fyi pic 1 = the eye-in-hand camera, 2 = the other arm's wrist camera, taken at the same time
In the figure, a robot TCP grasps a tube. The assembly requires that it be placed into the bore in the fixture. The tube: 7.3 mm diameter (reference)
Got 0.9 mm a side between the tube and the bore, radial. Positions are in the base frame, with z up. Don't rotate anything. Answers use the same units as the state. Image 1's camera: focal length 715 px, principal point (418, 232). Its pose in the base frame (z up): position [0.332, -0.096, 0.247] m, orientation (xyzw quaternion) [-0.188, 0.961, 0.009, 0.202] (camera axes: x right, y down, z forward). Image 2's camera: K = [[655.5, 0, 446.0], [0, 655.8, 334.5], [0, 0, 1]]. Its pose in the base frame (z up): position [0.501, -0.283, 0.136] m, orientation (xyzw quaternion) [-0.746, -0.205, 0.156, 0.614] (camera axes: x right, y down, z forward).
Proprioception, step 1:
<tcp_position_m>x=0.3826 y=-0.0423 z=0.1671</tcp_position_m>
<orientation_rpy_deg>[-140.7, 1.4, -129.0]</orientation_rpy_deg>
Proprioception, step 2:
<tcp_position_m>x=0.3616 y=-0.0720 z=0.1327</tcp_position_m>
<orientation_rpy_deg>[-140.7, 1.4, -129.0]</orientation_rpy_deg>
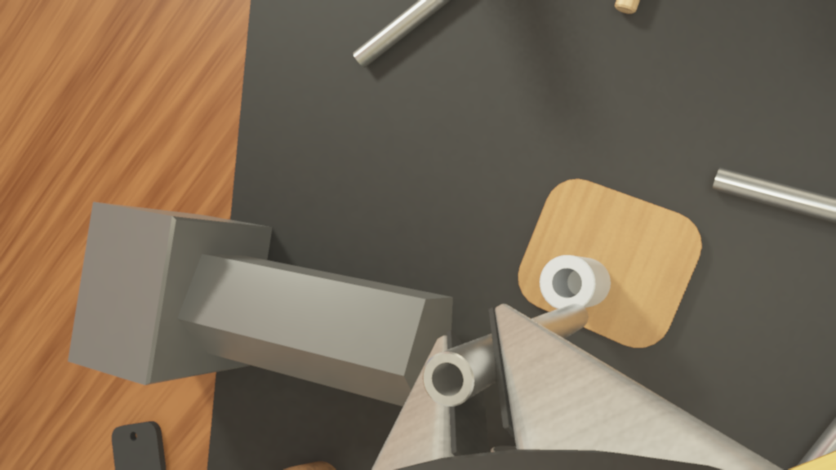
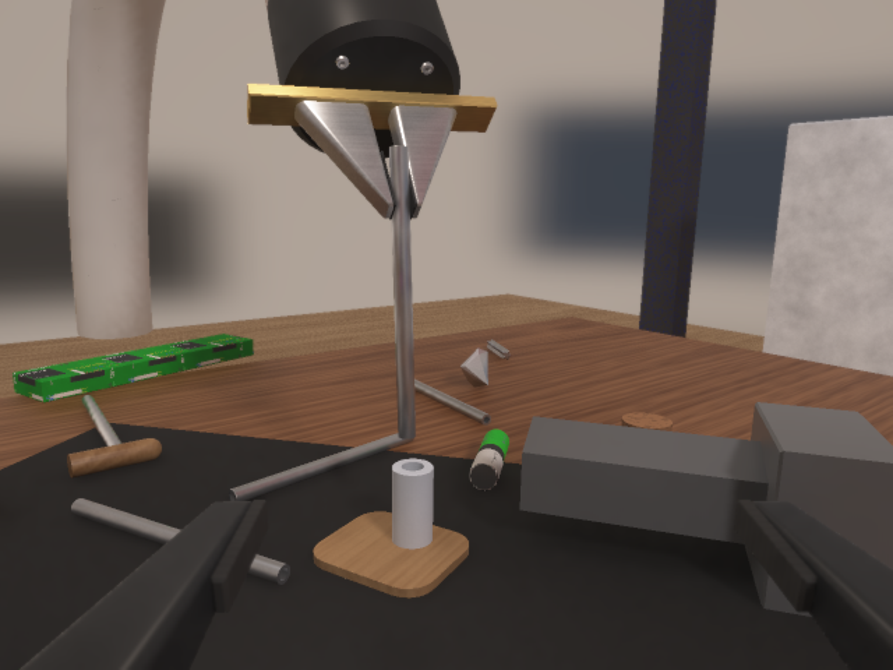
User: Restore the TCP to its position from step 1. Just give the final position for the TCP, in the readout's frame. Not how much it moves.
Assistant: x=0.3826 y=-0.0423 z=0.1671

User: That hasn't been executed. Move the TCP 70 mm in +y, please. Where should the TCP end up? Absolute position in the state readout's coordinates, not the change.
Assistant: x=0.3616 y=-0.0020 z=0.1327

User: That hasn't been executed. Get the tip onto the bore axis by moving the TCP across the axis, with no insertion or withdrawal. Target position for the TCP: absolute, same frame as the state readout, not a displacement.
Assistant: x=0.3690 y=-0.0790 z=0.1327
